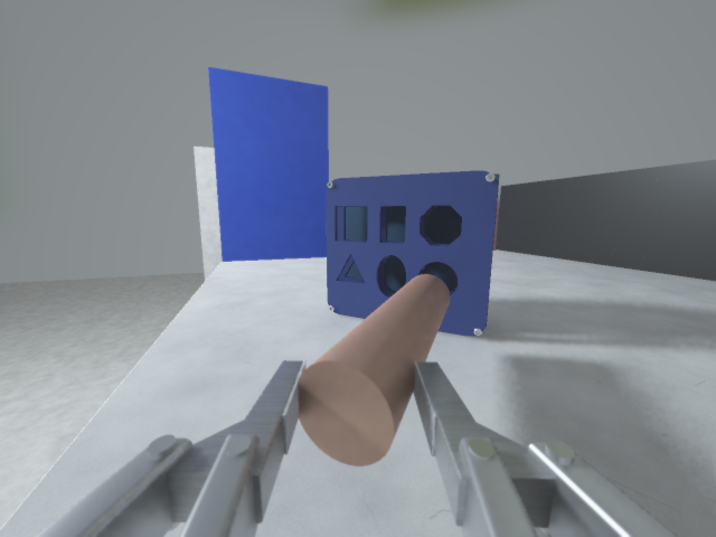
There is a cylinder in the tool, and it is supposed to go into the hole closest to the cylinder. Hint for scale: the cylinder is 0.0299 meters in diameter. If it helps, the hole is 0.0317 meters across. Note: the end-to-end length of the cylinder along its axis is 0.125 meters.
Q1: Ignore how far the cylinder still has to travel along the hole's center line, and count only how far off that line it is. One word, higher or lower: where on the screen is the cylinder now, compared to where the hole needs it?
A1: lower
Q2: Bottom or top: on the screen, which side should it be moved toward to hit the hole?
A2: top
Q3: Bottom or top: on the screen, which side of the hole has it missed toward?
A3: bottom
